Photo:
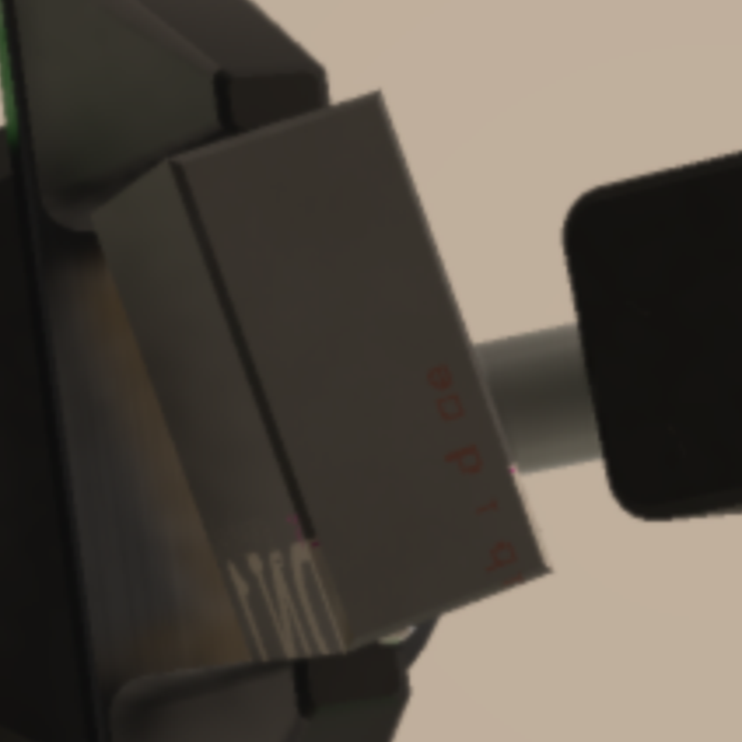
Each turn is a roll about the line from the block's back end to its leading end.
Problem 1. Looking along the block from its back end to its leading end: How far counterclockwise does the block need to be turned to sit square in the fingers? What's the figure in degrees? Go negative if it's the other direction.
13
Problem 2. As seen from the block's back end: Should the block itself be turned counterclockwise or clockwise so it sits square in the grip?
Counterclockwise
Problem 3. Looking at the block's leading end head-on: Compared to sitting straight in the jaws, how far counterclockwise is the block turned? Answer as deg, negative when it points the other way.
13
